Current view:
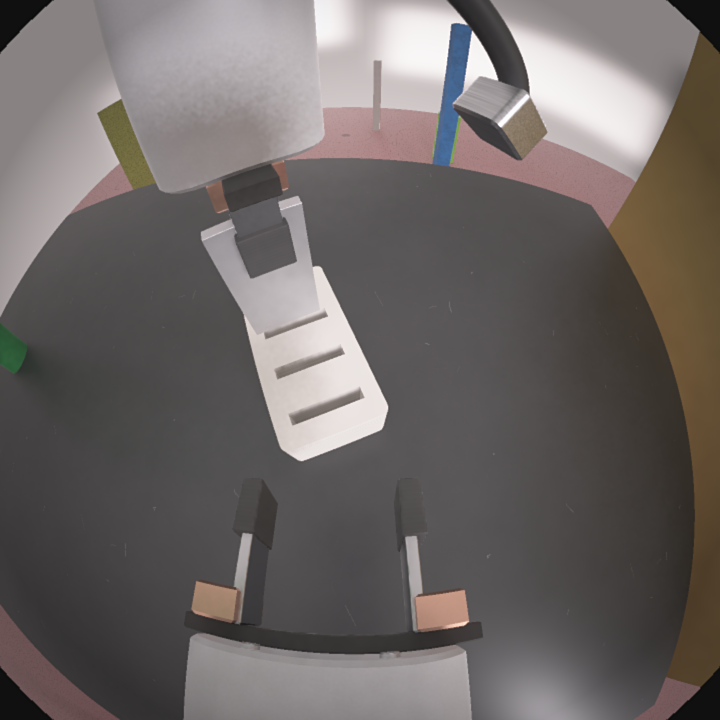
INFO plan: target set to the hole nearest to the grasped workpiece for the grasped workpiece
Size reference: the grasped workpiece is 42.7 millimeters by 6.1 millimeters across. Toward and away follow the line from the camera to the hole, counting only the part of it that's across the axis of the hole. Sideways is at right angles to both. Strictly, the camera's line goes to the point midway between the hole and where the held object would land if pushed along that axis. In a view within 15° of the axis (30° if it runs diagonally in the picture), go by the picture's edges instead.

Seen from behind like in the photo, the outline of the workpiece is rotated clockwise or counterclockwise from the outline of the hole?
counterclockwise

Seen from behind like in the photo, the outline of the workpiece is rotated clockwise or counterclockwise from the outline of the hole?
counterclockwise

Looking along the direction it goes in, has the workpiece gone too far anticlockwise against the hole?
Yes

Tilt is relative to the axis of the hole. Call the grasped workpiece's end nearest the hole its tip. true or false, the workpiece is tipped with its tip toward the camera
false

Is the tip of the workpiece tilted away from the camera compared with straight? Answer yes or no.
yes

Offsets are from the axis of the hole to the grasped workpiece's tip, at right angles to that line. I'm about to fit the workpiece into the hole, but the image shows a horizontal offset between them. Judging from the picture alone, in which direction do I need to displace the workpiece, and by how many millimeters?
Right, 3.9 mm.

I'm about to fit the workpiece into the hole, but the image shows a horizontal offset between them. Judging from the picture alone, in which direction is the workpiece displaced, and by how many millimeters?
Left, 3.9 mm.

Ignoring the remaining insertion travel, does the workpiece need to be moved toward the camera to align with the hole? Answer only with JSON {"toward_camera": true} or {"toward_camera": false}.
{"toward_camera": false}
